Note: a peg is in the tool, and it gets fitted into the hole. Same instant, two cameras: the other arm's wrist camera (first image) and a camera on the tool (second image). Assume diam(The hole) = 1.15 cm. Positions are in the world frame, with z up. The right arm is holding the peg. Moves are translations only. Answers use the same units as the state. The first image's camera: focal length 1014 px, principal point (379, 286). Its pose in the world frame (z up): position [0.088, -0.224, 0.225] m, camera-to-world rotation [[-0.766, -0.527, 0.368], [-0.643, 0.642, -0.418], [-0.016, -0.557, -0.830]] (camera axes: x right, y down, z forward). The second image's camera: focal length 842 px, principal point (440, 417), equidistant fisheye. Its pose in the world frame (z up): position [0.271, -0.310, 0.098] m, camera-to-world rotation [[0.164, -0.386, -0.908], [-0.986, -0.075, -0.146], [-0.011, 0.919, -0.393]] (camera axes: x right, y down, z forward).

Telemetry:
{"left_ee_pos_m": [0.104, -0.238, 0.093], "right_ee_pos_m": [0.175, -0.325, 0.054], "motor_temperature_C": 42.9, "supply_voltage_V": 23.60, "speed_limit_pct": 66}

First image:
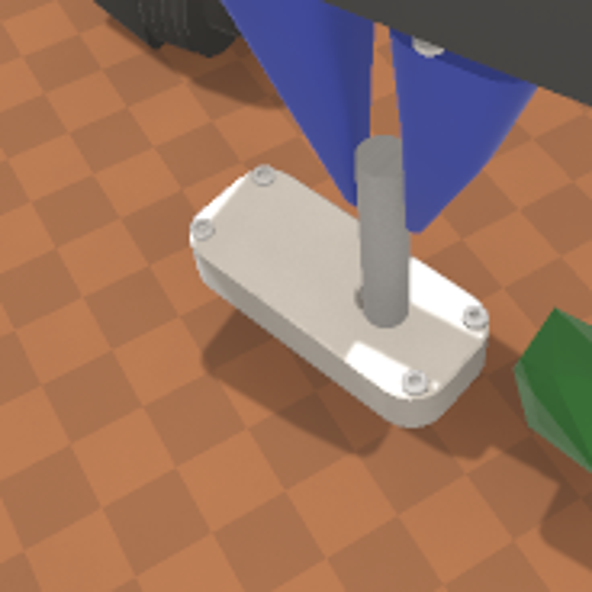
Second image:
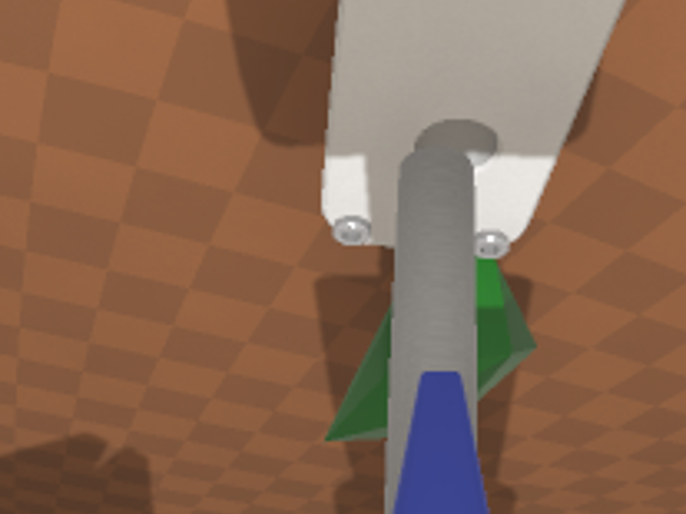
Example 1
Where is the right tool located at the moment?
[0.175, -0.325, 0.054]

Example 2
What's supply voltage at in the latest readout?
23.60 V

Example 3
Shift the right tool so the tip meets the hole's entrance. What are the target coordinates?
[0.179, -0.328, 0.053]
